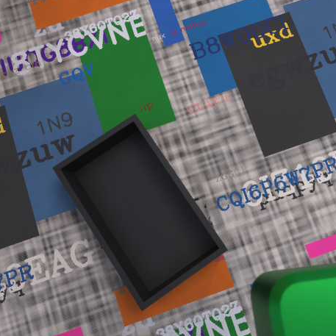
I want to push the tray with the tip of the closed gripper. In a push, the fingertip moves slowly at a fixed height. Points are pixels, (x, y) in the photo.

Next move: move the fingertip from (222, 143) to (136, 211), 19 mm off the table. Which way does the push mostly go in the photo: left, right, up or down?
left

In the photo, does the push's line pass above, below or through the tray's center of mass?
Through it

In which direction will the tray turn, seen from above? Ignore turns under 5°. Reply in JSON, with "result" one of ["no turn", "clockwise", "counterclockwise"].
{"result": "no turn"}
